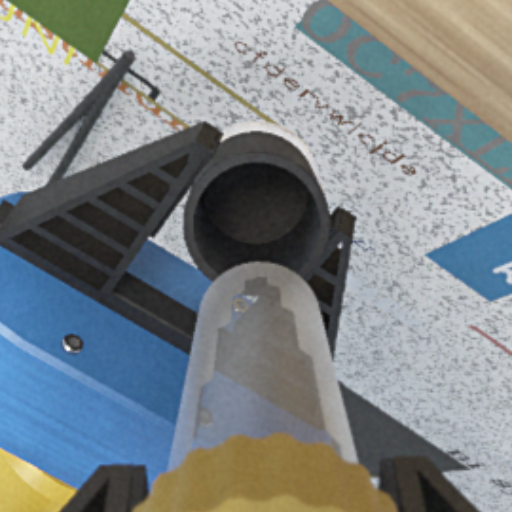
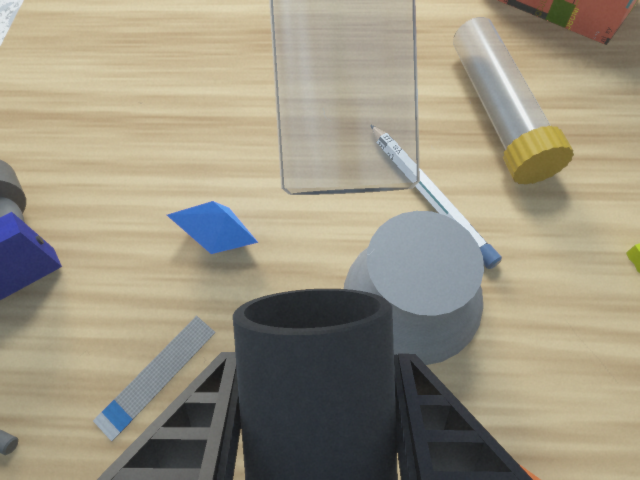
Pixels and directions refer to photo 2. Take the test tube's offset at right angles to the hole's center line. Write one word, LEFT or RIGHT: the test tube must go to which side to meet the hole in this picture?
LEFT
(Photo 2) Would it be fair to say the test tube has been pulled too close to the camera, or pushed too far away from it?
pulled
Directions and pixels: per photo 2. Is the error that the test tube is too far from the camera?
No
